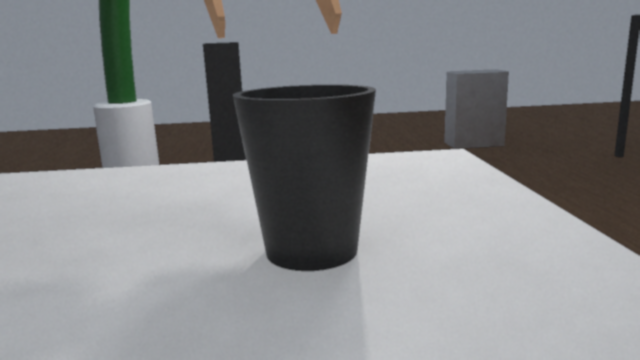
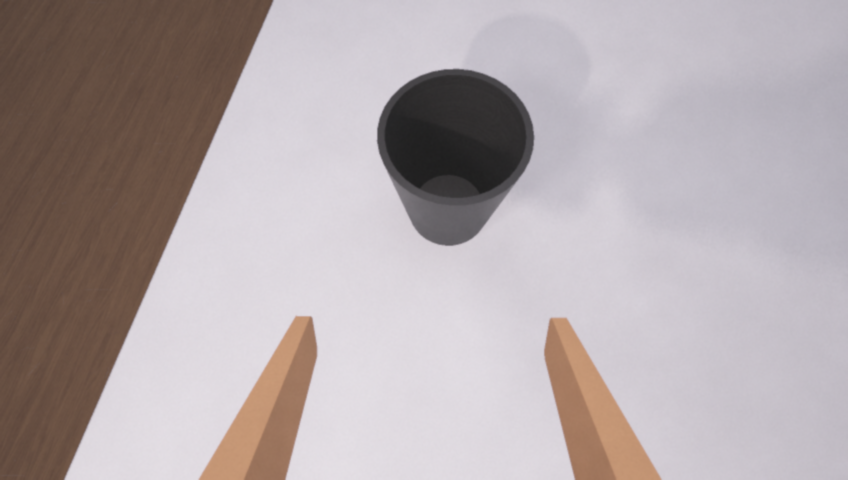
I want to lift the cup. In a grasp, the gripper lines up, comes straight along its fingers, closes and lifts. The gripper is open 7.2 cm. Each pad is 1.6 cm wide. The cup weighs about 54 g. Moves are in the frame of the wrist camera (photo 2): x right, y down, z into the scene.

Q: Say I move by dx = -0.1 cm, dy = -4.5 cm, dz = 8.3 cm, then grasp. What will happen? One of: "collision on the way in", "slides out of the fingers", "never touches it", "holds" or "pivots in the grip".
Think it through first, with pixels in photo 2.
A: Open fingertips: (352, 207) and (498, 208)
Their height above the table: 5.4 cm
Way in: a finger hits the cup at (502, 198).
Answer: collision on the way in

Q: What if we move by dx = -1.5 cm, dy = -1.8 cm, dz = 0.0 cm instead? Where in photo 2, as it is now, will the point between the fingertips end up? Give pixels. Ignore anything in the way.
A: (383, 277)

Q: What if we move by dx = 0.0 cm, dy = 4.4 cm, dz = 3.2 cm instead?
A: (429, 431)

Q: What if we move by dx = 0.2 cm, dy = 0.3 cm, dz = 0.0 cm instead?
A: (436, 344)

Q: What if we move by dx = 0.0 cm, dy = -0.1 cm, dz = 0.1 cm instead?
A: (430, 330)
